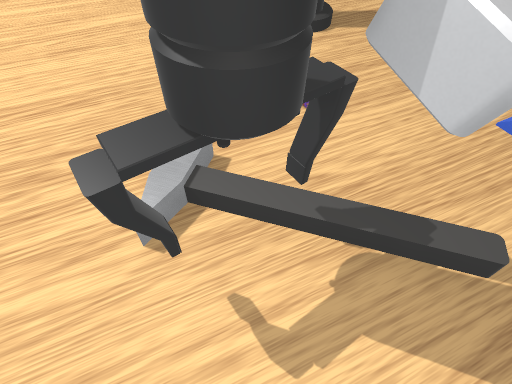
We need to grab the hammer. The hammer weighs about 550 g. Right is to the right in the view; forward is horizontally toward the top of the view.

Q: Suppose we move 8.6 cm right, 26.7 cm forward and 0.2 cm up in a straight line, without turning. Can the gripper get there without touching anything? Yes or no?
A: Yes
